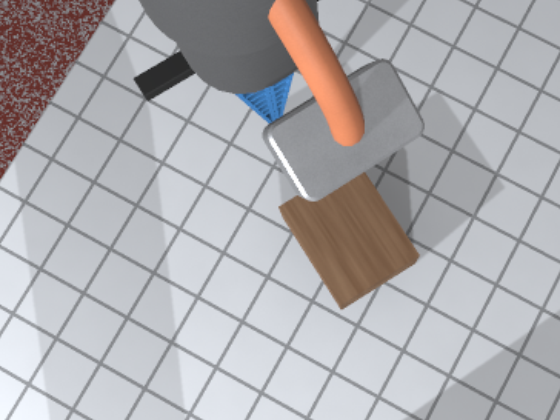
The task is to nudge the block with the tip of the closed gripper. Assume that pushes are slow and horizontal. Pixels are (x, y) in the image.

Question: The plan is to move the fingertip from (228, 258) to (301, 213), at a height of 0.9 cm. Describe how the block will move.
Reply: It slides, and turns clockwise by about 15° (seen from above).
